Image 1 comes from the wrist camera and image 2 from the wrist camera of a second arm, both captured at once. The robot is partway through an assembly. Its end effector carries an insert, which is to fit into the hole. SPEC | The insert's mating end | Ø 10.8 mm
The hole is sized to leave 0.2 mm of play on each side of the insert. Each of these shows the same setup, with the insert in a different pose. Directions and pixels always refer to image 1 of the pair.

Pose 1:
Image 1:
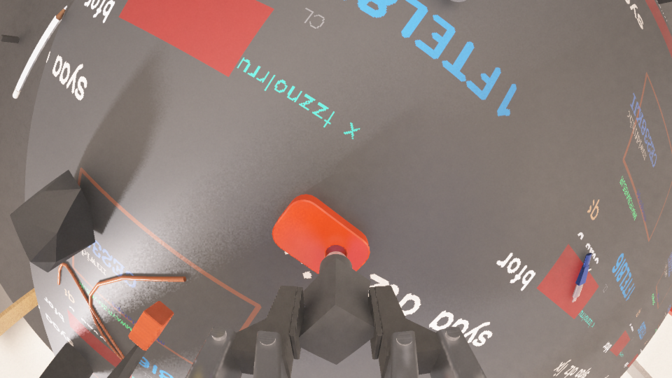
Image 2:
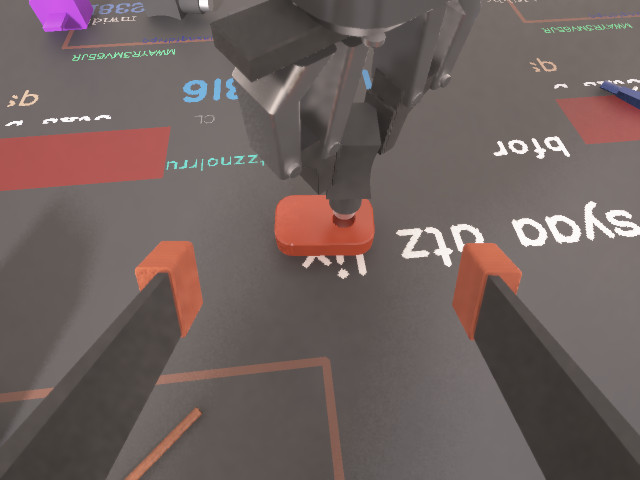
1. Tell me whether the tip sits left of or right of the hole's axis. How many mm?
0.0 mm

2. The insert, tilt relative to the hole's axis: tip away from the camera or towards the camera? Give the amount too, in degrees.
0.0°

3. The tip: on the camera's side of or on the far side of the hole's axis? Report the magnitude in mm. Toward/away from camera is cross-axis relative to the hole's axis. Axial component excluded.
0.0 mm

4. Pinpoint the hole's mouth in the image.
[335, 255]

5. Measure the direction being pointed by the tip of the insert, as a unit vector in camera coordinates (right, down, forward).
[0.00, -0.24, 0.97]

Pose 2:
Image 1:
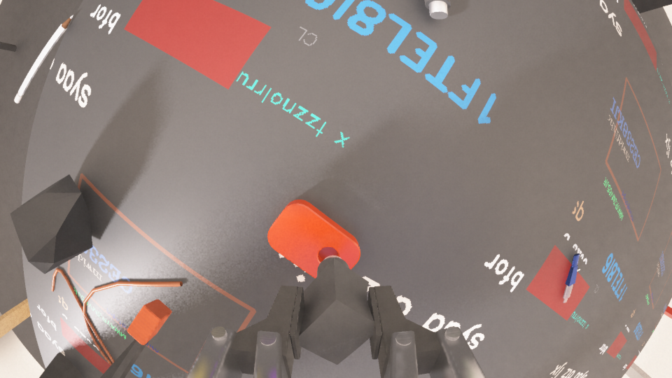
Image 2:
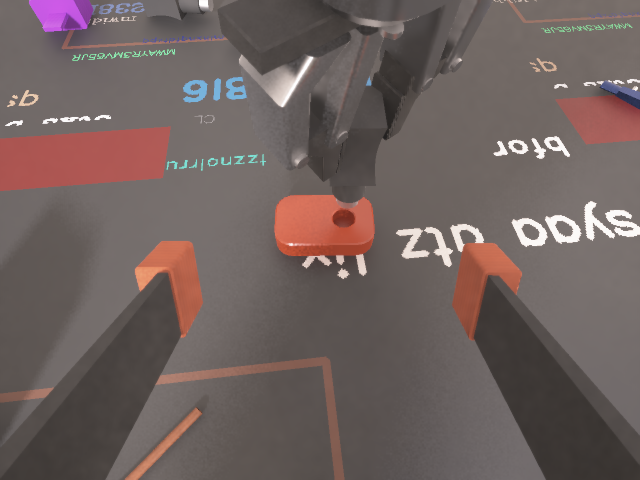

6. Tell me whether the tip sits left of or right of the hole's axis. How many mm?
2.3 mm right

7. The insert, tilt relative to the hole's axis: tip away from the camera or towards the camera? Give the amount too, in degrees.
0.4° towards

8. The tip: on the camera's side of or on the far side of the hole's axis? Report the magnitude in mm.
0.8 mm to the camera's side

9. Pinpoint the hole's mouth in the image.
[328, 256]

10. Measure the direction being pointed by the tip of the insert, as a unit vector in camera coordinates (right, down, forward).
[-0.03, -0.17, 0.98]

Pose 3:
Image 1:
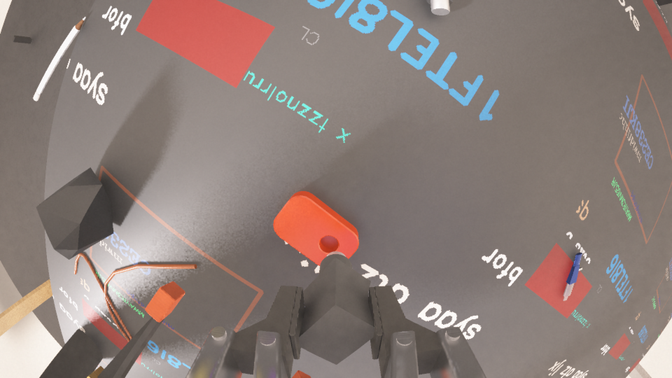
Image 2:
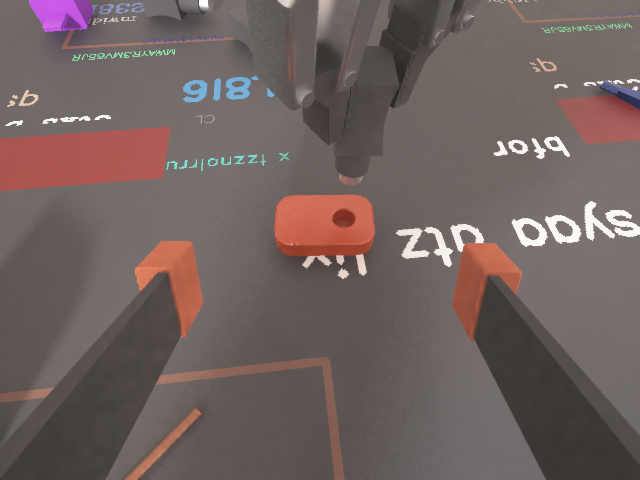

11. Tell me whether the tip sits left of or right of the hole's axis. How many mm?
4.7 mm right

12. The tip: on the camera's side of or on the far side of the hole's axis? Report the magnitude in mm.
3.6 mm to the camera's side

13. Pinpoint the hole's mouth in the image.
[328, 244]

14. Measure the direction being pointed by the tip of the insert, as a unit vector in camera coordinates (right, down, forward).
[0.00, -0.24, 0.97]

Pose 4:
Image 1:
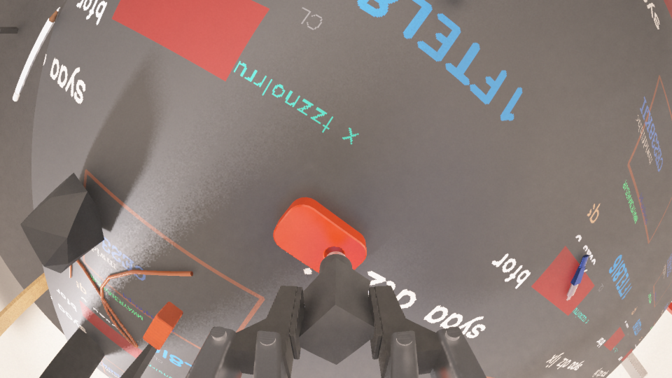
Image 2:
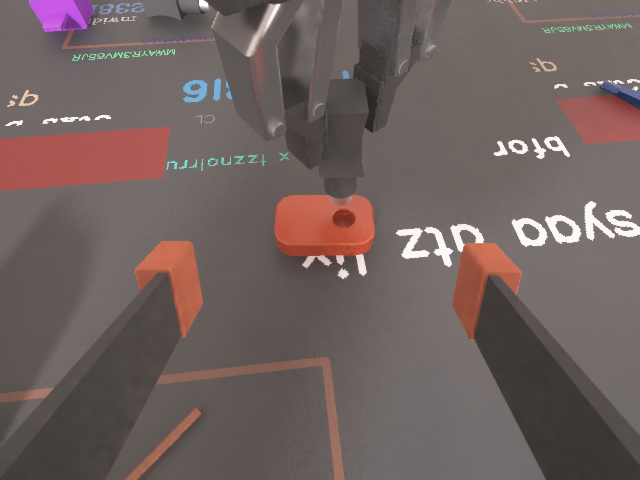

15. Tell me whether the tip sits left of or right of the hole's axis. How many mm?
1.0 mm right

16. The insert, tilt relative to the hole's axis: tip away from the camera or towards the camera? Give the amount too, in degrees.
5.8° away

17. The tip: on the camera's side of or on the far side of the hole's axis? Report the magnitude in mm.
4.4 mm to the camera's side

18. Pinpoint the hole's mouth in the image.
[334, 255]

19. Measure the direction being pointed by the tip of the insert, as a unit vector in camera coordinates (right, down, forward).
[0.00, -0.24, 0.97]

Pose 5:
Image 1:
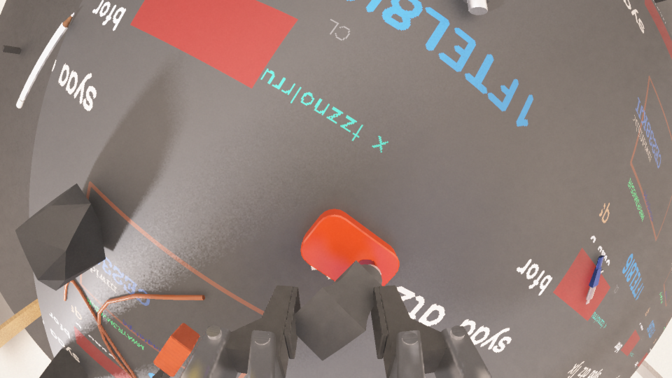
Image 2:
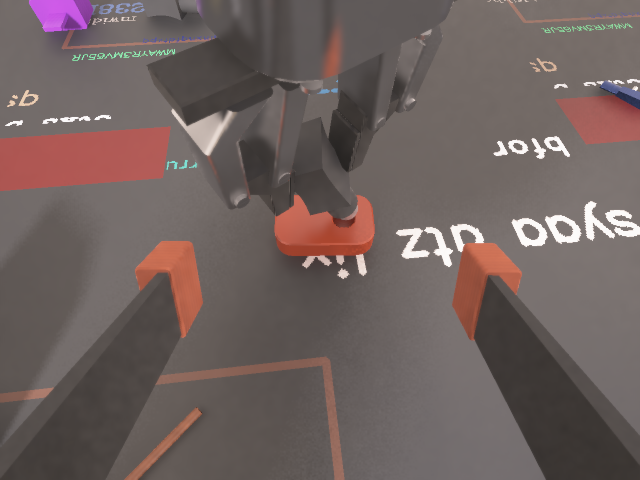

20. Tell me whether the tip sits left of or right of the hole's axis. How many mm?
1.9 mm right

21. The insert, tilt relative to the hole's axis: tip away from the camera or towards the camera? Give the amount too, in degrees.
14.4° away

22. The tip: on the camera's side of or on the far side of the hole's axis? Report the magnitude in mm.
0.7 mm to the far side

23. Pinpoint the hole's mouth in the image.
[365, 269]

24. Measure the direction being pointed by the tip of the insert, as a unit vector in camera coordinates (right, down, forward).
[0.41, -0.04, 0.91]
